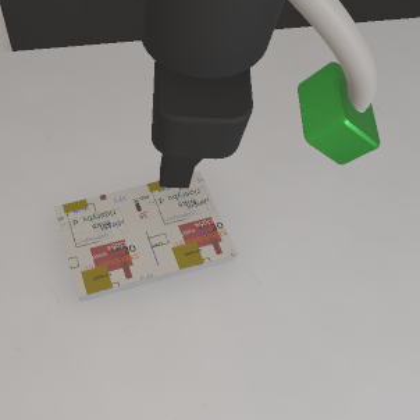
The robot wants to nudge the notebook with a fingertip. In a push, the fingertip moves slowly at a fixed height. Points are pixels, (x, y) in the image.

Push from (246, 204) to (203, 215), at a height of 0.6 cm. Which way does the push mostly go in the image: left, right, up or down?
left

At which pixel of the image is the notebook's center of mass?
(142, 233)

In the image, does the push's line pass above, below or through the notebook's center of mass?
Through it

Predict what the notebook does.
It slides along with almost no turn.
